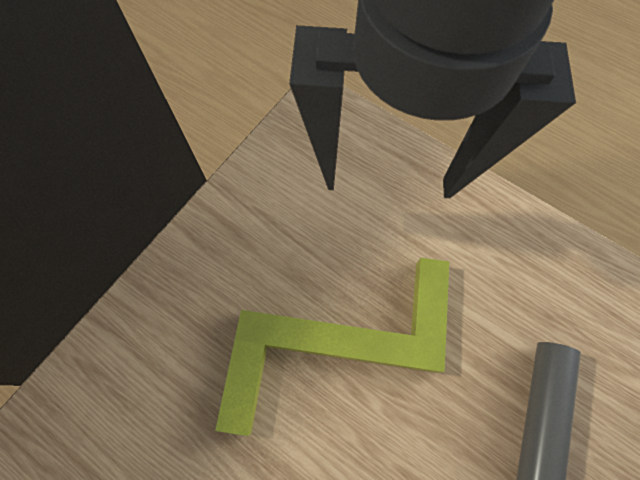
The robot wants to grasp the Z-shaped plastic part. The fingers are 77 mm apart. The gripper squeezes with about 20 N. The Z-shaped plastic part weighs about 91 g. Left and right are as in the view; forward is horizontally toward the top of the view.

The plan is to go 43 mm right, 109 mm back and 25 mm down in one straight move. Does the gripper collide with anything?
No
